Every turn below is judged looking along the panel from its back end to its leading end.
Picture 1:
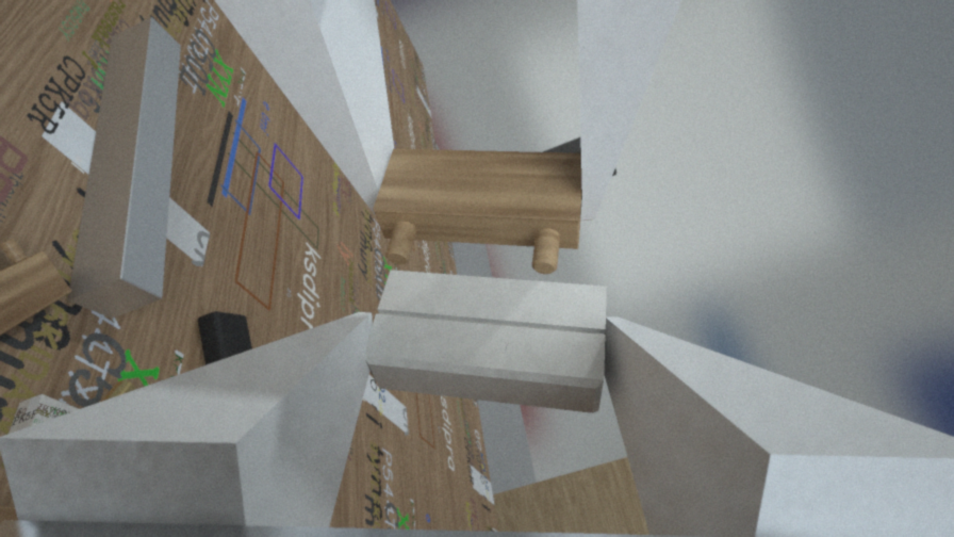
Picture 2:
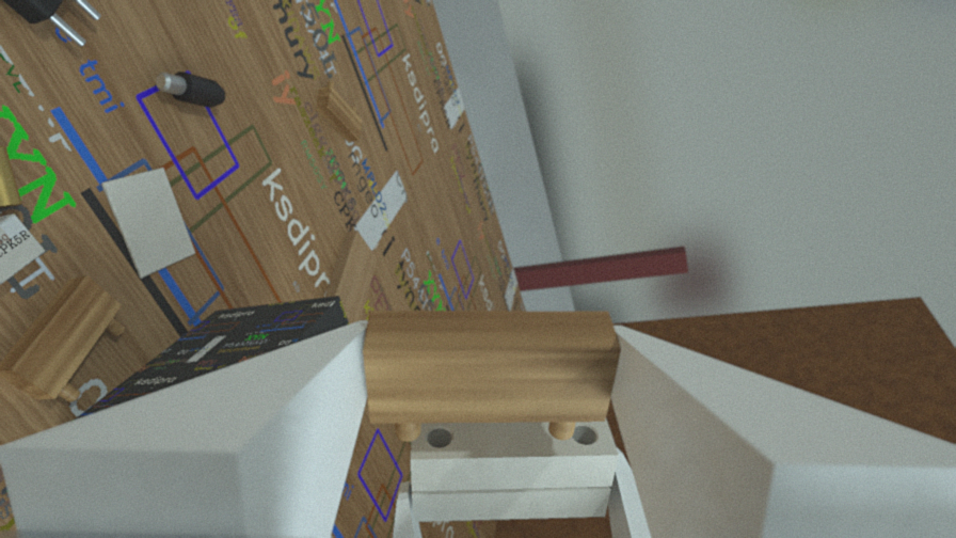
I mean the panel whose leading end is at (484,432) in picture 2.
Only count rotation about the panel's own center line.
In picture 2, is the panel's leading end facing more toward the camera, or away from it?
Away
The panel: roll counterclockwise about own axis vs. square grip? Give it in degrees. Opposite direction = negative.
3
